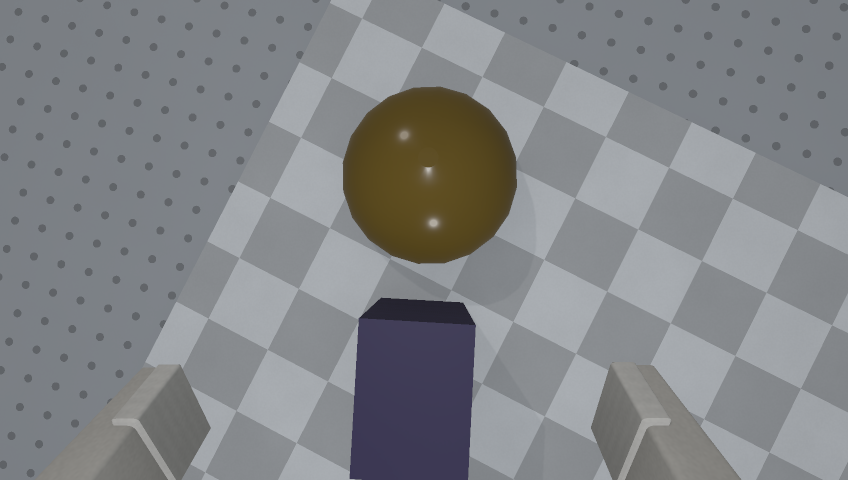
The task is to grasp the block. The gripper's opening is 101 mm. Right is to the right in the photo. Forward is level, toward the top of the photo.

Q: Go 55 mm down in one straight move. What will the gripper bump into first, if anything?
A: Nothing
